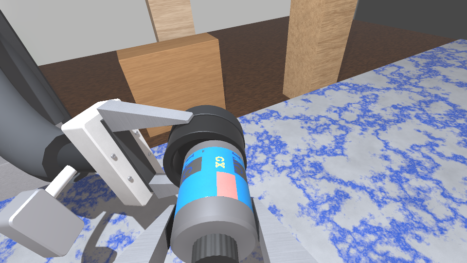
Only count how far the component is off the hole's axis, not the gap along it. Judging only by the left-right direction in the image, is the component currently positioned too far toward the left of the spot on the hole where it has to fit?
No
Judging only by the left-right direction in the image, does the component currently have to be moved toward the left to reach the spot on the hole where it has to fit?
Yes
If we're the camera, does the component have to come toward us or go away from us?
away from us
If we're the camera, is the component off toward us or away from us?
toward us
